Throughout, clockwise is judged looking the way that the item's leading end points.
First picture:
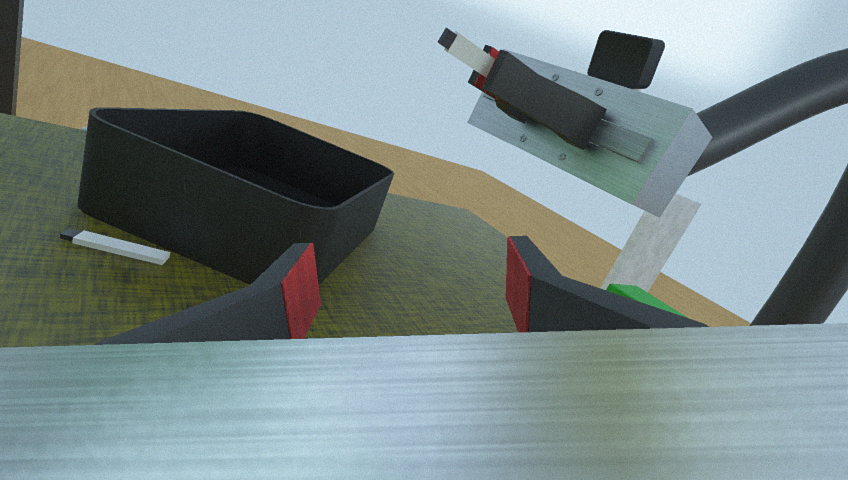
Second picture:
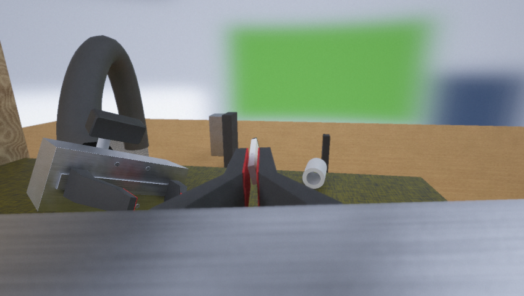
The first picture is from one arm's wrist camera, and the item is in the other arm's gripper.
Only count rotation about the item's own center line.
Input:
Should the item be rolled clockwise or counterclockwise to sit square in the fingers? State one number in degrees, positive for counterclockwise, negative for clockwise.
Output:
-11
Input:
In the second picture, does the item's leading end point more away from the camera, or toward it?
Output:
away
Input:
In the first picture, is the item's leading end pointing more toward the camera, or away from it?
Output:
toward
